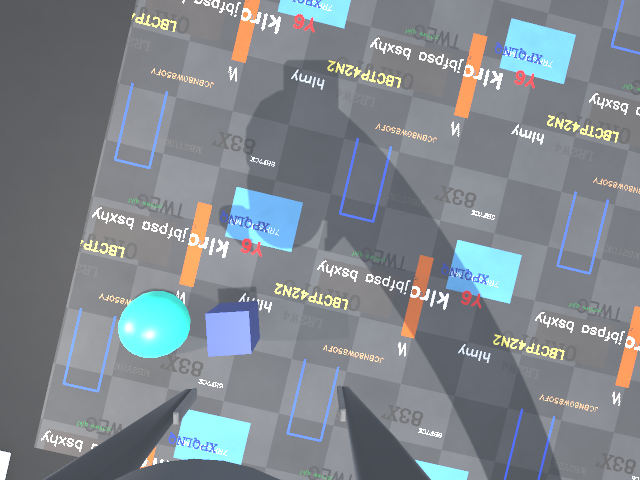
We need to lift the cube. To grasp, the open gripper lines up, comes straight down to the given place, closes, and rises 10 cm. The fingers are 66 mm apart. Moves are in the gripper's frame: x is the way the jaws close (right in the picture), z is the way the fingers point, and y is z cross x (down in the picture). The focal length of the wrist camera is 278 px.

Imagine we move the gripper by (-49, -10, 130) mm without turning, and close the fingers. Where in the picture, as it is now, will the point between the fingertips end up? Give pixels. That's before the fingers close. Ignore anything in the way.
(239, 304)

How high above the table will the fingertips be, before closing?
19 mm

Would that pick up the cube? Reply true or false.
false

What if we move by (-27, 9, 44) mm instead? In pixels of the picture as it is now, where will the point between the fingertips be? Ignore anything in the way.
(236, 367)

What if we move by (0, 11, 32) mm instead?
(276, 379)

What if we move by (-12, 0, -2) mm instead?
(241, 394)

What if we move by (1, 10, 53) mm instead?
(282, 362)
